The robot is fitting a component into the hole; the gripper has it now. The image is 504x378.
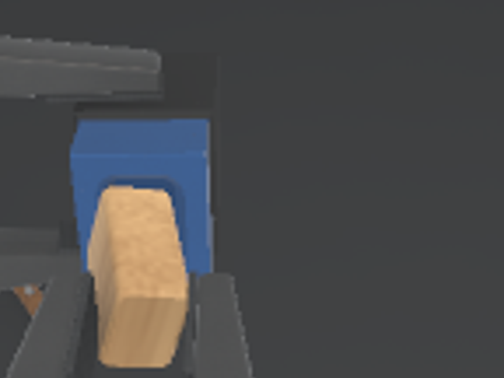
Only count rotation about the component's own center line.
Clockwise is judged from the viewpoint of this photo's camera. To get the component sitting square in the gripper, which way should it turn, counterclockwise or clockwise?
Counterclockwise
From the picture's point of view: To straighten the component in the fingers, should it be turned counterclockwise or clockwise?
Counterclockwise
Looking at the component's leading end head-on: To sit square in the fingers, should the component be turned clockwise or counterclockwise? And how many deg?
Clockwise, 17 deg
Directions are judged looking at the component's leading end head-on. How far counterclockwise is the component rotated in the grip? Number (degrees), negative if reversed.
17
